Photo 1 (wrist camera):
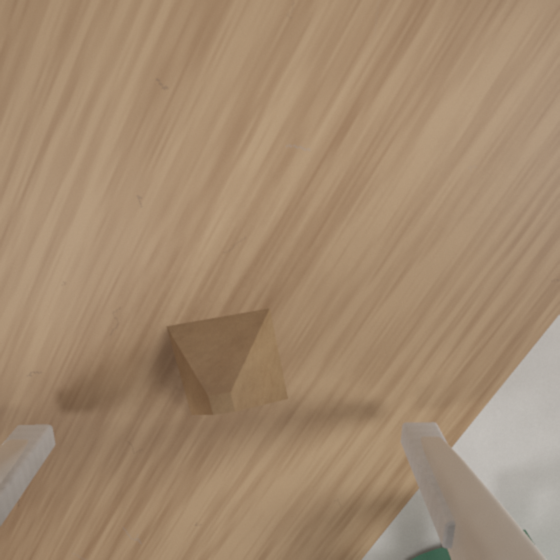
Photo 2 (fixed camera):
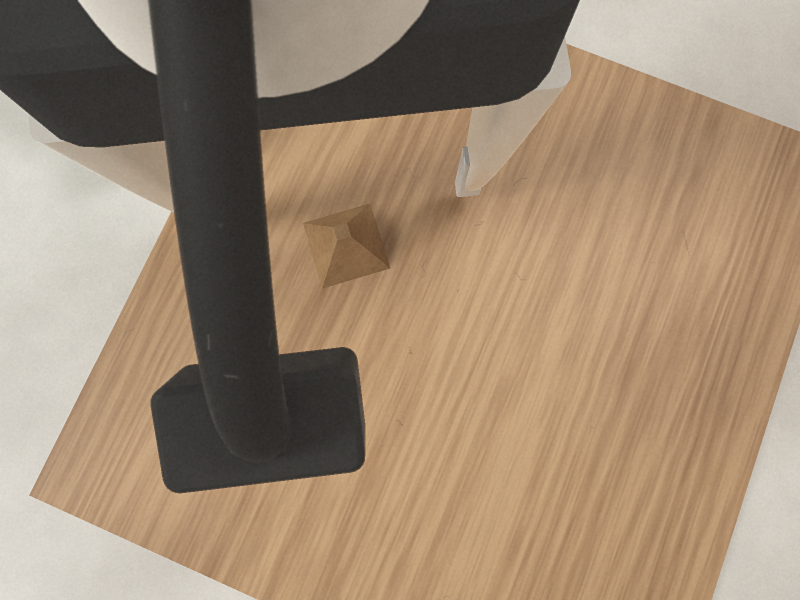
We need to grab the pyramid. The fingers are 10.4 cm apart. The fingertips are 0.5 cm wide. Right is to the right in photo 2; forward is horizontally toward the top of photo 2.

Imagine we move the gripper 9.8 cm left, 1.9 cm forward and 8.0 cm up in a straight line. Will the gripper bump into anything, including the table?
No
